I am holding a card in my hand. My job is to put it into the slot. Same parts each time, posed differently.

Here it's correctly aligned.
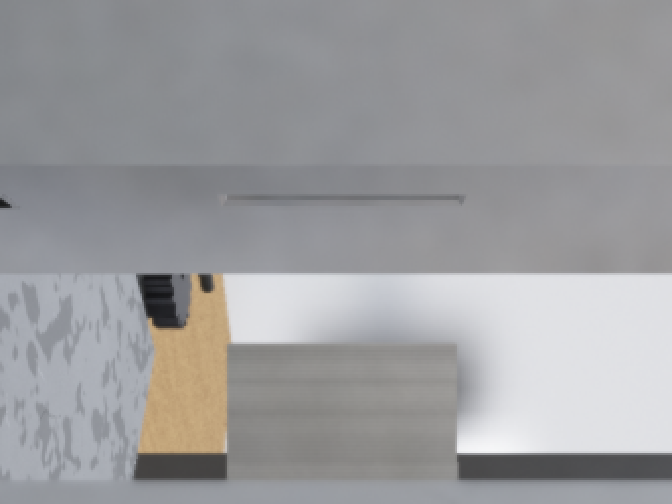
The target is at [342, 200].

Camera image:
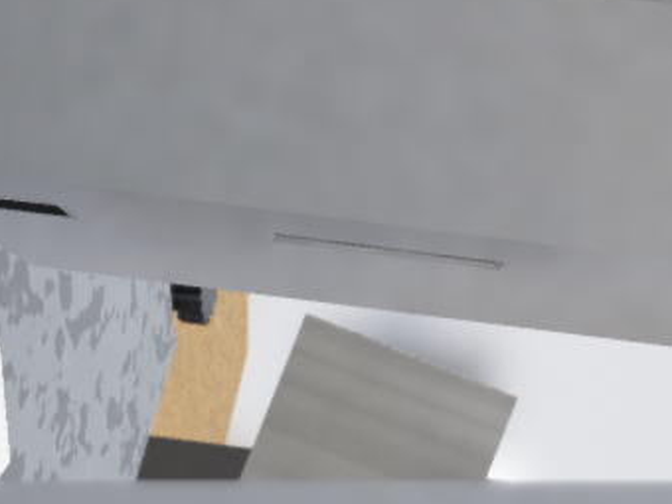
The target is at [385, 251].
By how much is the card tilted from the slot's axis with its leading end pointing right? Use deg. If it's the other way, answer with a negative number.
14.3
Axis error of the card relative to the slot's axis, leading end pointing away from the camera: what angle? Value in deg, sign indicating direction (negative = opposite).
1.0
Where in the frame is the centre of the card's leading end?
[411, 355]

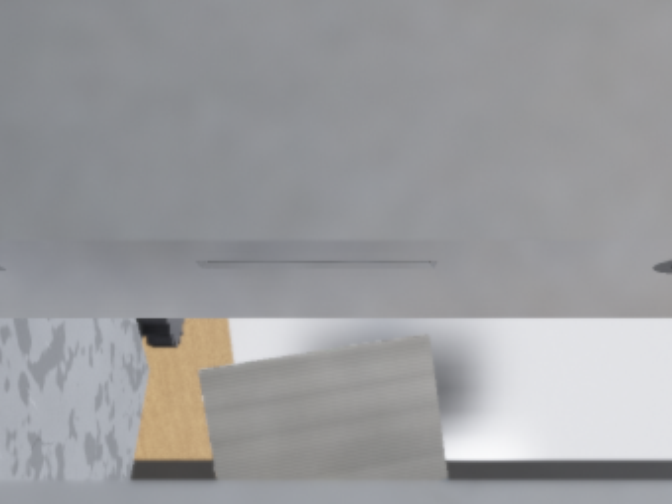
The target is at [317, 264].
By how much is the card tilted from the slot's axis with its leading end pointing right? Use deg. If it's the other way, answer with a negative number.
-8.5
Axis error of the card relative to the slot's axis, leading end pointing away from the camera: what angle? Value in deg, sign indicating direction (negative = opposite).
-9.7
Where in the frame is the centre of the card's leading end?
[315, 351]

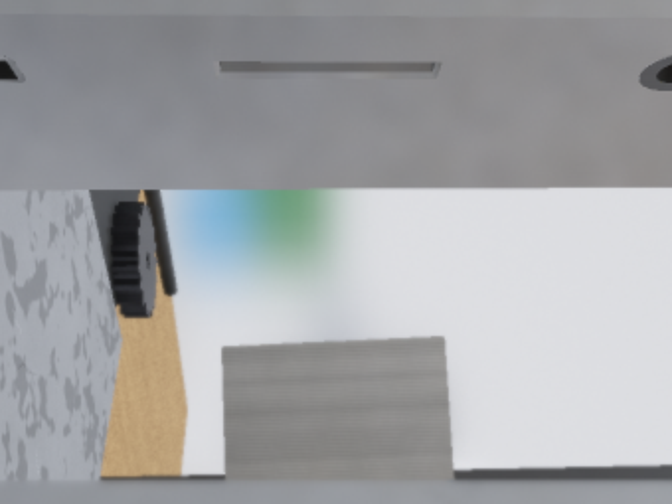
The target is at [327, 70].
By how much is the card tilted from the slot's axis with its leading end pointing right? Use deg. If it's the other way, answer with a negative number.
-1.4
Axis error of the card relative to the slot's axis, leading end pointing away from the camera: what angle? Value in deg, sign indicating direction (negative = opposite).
3.4
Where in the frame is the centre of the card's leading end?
[333, 342]

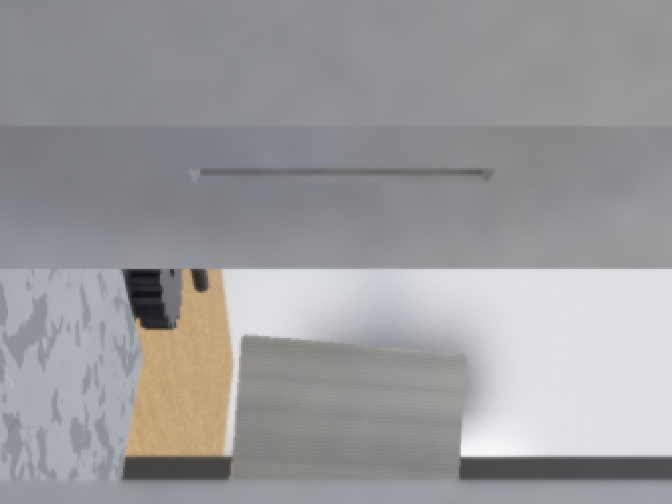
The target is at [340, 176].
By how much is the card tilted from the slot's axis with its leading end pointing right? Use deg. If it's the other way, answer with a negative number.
4.4
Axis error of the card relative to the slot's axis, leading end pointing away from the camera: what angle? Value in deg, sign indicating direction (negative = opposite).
-2.6
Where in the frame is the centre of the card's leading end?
[356, 345]

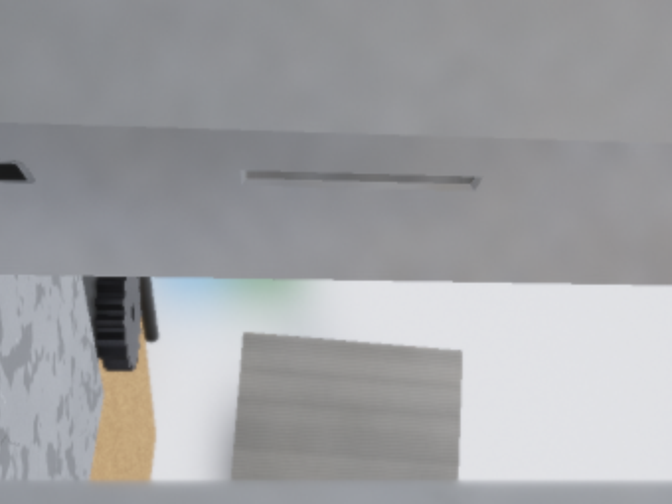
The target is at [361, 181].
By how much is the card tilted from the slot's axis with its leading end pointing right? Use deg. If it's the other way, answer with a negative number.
3.7
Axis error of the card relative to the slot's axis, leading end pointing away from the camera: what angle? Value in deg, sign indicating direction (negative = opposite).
4.2
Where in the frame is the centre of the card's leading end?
[353, 343]

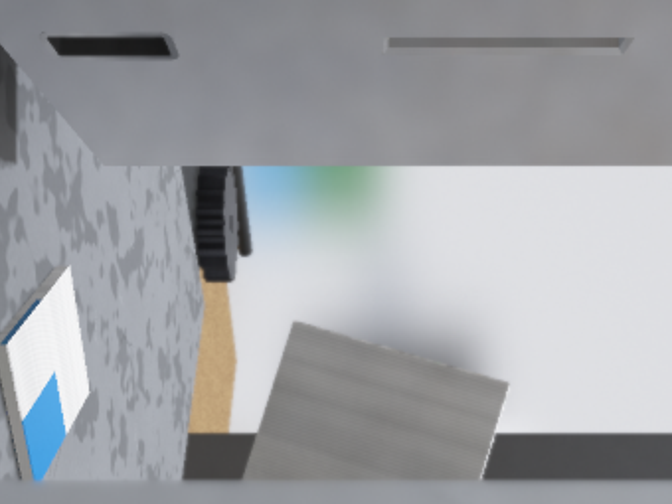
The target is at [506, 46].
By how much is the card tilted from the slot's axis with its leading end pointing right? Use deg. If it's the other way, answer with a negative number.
17.6
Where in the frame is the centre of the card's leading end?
[400, 351]

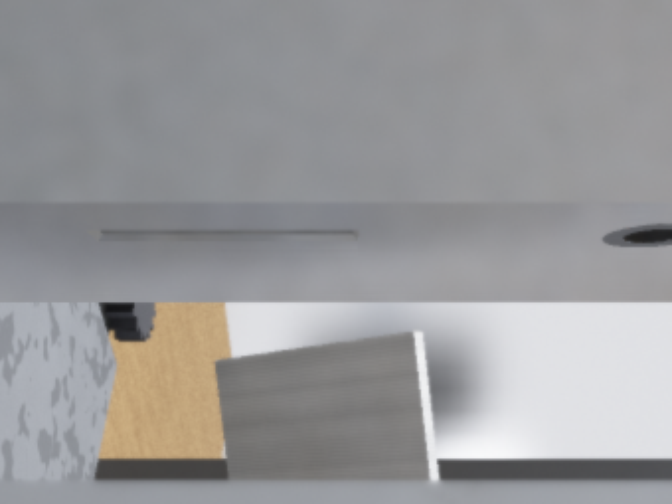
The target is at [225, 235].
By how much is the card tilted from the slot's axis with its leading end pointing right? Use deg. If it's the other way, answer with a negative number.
-6.9
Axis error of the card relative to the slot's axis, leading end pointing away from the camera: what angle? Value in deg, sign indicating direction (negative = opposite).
-3.1
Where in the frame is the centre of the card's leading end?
[312, 346]
